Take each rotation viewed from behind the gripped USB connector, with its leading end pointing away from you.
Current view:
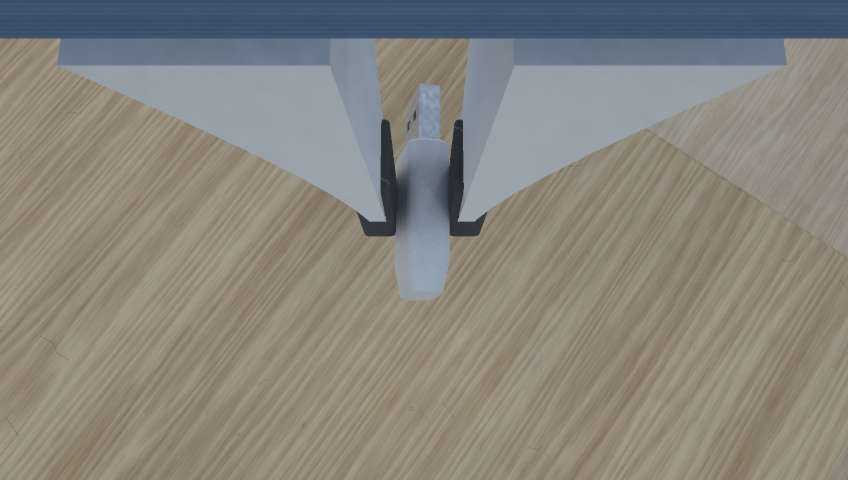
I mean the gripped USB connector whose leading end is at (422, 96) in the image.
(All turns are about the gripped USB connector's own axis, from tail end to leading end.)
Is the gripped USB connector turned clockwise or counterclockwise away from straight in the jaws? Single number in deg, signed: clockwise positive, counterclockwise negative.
+14
